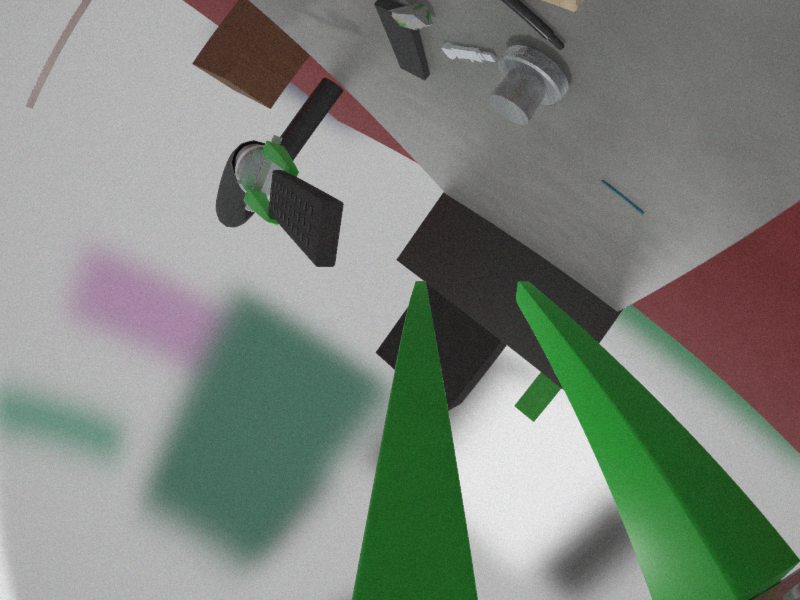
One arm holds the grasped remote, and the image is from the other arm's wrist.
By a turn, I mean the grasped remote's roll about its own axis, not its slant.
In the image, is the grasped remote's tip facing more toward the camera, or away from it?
Toward

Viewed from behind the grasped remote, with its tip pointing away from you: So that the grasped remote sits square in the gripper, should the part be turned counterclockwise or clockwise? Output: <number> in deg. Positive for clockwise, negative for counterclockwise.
-15

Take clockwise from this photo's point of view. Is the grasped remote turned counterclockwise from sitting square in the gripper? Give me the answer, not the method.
Yes

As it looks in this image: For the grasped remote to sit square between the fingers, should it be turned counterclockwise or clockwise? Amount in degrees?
Clockwise, 15°
